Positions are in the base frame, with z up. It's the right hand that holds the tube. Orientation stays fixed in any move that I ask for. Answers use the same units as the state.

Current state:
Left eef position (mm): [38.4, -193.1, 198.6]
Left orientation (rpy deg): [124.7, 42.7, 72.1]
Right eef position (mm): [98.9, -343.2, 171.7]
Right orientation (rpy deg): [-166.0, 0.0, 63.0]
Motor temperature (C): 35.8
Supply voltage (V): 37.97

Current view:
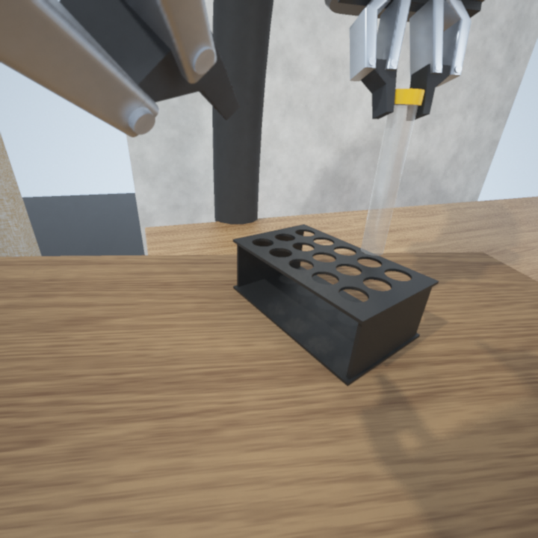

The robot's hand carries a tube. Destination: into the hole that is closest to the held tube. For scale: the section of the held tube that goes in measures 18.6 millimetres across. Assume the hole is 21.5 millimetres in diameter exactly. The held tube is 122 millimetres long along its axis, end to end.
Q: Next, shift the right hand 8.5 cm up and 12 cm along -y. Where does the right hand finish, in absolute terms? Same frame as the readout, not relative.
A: [98.9, -463.2, 256.7]
